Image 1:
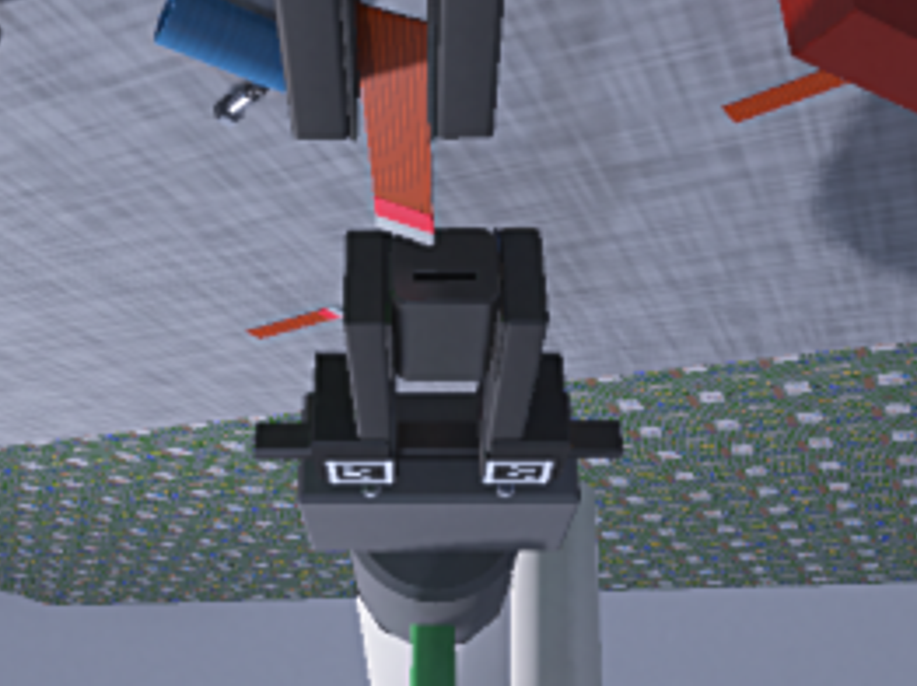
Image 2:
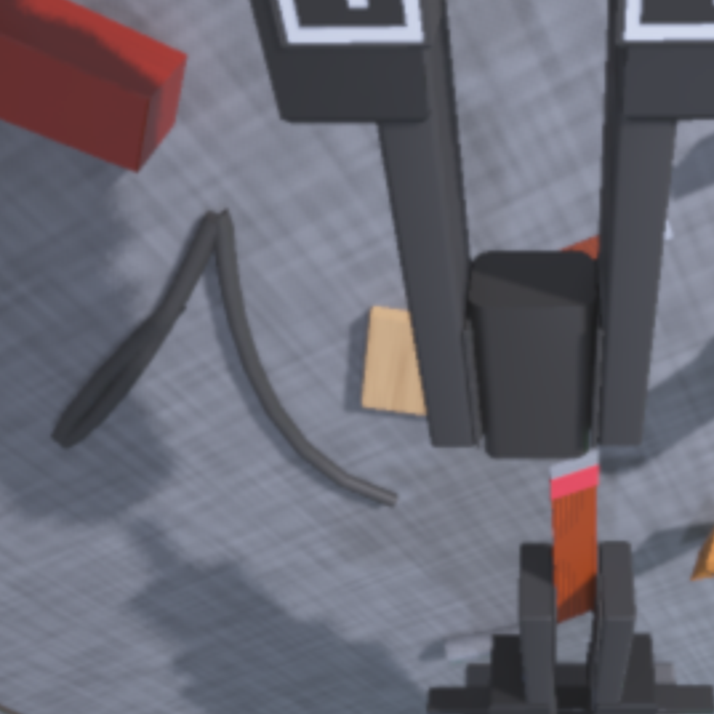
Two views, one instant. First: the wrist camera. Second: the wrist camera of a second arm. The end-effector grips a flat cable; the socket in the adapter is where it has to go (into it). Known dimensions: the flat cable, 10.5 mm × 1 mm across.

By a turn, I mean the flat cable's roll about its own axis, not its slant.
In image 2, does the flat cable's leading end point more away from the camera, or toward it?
Toward

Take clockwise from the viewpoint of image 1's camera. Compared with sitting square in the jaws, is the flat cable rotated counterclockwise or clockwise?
Clockwise

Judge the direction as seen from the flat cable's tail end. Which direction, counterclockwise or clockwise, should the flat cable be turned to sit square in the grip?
Counterclockwise
